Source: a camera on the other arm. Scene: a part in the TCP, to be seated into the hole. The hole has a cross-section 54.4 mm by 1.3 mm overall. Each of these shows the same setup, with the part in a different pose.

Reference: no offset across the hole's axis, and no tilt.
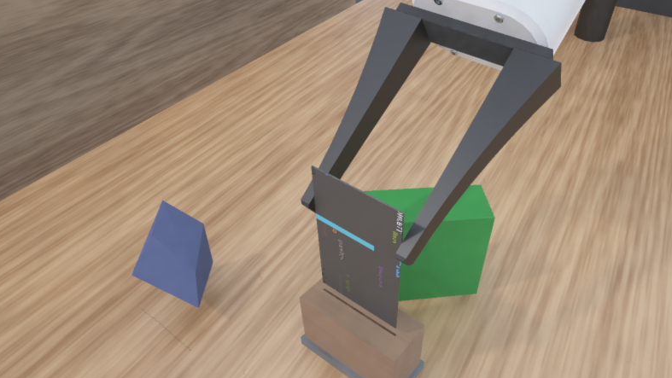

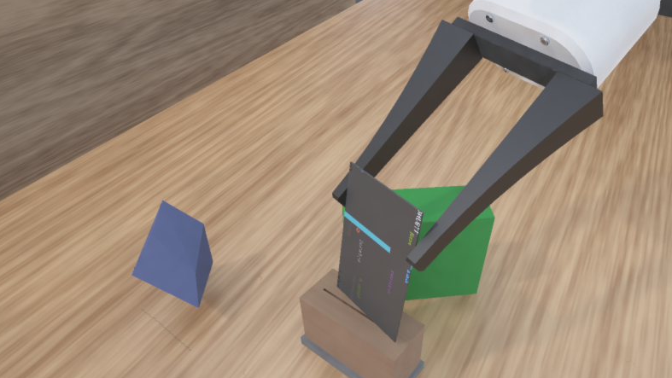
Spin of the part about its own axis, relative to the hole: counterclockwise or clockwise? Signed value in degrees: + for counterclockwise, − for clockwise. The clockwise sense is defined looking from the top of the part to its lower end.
-13
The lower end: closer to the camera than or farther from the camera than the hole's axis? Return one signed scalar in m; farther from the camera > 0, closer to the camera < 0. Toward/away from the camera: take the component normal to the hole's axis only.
-0.0024
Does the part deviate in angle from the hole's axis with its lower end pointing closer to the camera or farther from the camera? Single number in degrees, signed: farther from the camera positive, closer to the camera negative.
-9
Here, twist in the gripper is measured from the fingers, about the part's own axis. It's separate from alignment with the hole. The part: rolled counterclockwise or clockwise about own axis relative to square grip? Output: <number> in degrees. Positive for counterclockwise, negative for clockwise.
0
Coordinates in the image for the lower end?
[364, 312]
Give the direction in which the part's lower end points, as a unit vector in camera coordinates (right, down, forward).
[-0.17, 0.83, 0.54]

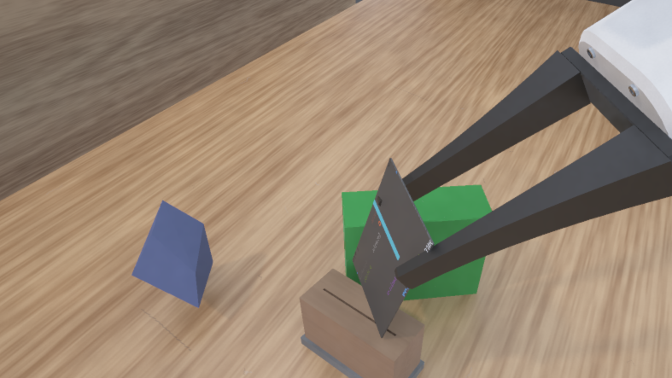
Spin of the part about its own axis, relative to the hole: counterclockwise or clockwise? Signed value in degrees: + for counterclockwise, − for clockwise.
-32
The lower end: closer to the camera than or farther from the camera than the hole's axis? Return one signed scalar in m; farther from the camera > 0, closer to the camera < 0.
0.0054
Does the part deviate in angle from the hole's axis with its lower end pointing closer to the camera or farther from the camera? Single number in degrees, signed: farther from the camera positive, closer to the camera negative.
6
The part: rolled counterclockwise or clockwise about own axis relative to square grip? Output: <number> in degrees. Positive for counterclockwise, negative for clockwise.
12
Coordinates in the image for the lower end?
[366, 297]
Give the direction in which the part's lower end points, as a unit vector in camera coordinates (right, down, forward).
[-0.31, 0.65, 0.70]

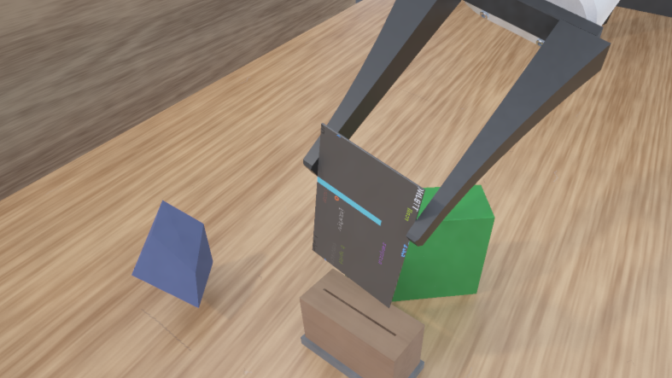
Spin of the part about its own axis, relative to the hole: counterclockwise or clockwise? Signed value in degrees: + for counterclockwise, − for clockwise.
-1
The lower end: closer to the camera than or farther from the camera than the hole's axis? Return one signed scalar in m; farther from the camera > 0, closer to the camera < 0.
-0.0025
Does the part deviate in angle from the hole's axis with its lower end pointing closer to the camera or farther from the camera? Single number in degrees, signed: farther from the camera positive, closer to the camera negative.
5
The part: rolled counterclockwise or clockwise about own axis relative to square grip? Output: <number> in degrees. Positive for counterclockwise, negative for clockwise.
0
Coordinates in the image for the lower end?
[349, 278]
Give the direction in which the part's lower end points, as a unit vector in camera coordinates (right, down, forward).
[-0.20, 0.67, 0.72]

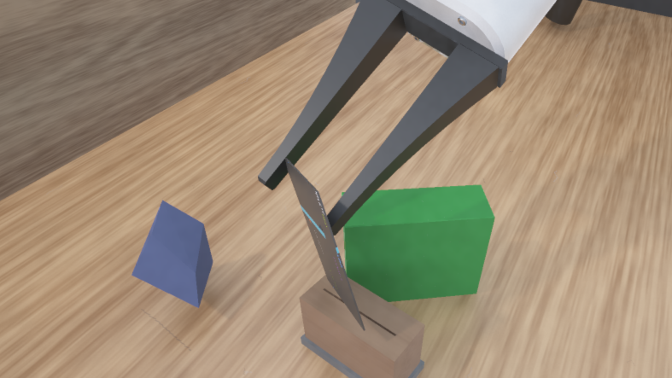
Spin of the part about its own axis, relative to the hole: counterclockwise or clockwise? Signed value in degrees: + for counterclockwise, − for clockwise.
-25
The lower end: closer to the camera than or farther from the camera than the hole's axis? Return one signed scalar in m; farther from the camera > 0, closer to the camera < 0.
-0.0001
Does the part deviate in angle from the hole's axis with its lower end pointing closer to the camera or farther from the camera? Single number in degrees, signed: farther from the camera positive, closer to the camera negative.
-11
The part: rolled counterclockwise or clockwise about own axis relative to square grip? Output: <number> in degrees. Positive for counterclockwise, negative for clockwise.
-24
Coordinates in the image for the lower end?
[345, 303]
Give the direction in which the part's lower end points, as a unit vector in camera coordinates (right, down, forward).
[0.18, 0.82, 0.54]

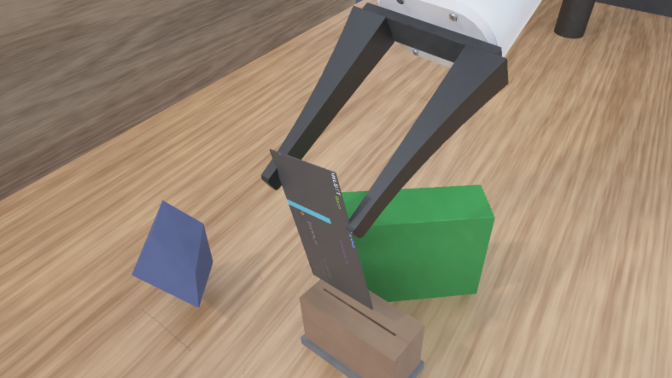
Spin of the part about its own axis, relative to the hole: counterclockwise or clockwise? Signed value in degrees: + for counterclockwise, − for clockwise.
-7
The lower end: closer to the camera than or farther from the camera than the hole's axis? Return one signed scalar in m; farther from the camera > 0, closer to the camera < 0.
0.0083
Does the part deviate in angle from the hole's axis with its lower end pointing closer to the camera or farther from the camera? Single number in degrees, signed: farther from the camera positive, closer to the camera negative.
-10
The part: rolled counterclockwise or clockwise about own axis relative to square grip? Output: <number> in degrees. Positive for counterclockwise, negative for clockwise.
-7
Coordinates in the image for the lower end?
[341, 291]
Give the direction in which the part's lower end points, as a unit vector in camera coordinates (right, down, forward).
[0.15, 0.82, 0.55]

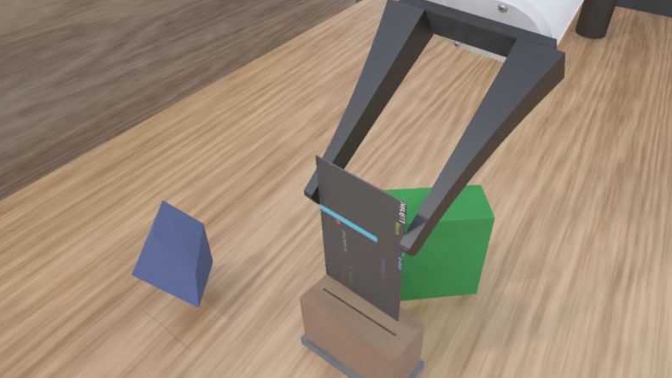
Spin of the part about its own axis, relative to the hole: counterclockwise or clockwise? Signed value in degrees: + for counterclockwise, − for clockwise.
-2
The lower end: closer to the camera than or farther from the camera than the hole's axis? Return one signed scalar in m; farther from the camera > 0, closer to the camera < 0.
0.0024
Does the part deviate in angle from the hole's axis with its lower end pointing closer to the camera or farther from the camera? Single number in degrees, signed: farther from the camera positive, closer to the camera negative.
0
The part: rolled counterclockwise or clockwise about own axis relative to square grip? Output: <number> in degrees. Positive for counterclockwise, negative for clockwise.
-2
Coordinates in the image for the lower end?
[361, 296]
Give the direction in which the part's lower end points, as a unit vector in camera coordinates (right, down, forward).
[-0.06, 0.74, 0.67]

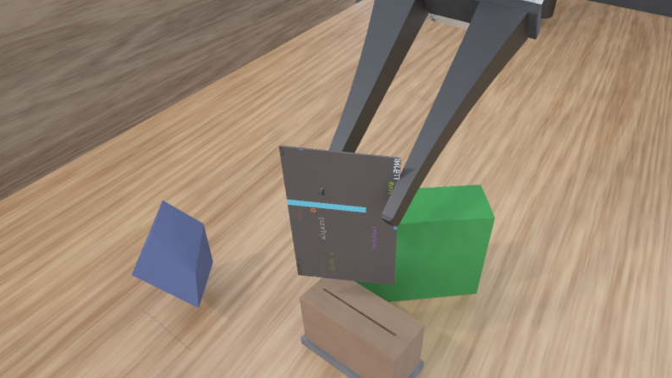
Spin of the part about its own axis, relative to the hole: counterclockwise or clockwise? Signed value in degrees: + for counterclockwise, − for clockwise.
30
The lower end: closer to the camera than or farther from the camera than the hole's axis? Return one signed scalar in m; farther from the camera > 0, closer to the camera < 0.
0.0054
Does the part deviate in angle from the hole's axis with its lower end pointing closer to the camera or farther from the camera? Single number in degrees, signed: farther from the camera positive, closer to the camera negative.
0
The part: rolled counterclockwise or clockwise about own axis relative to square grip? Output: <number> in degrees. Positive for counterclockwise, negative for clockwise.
22
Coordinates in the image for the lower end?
[346, 279]
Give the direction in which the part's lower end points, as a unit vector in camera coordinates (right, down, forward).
[-0.06, 0.74, 0.67]
